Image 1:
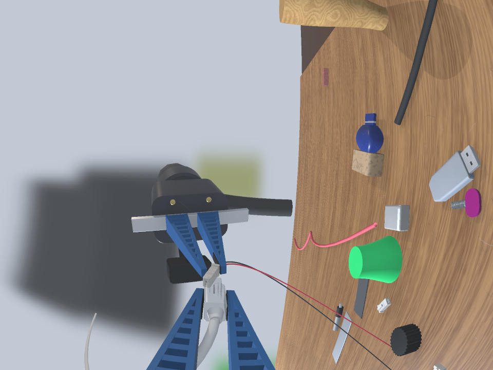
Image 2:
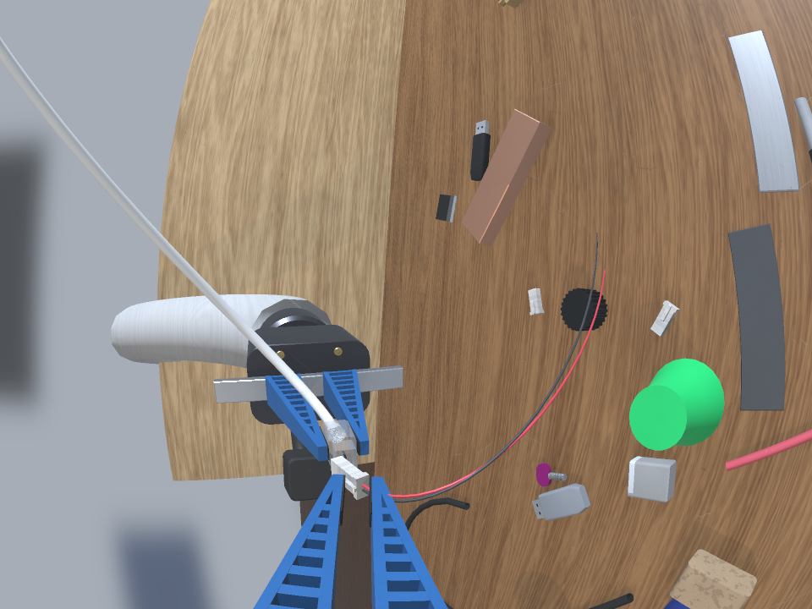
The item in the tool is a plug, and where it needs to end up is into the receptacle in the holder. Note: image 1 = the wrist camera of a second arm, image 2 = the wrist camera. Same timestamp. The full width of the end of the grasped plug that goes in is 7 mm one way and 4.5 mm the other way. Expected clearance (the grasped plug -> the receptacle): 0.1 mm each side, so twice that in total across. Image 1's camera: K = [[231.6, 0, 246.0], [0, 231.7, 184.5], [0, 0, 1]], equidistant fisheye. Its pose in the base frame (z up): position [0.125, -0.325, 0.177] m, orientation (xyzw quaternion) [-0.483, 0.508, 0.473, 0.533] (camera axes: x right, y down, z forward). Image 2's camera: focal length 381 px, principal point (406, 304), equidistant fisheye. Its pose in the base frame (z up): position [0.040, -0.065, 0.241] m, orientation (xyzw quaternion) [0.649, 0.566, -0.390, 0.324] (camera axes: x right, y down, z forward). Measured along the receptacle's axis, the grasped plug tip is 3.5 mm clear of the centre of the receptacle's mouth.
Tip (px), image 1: (206, 283)
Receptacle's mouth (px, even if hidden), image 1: (213, 284)
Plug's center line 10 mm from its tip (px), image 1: (212, 274)
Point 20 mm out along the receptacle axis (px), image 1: (213, 267)
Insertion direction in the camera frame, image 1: [0.15, 0.19, -0.97]
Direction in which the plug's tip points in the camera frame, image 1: [-0.23, 0.17, -0.96]
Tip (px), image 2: (336, 465)
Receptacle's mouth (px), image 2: (346, 462)
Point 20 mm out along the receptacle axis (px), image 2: (358, 492)
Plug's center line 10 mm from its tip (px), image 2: (351, 477)
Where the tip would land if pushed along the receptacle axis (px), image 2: (334, 460)
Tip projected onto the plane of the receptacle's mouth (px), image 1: (206, 286)

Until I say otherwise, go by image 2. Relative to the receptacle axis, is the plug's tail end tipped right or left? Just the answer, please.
Right

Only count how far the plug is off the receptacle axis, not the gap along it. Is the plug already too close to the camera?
Yes

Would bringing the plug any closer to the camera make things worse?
Yes

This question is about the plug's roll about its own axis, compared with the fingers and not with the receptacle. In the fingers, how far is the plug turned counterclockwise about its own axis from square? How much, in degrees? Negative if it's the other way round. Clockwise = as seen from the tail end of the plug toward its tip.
5

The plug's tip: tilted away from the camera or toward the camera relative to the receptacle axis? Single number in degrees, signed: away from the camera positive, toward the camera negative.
-6

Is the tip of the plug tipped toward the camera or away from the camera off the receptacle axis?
Toward
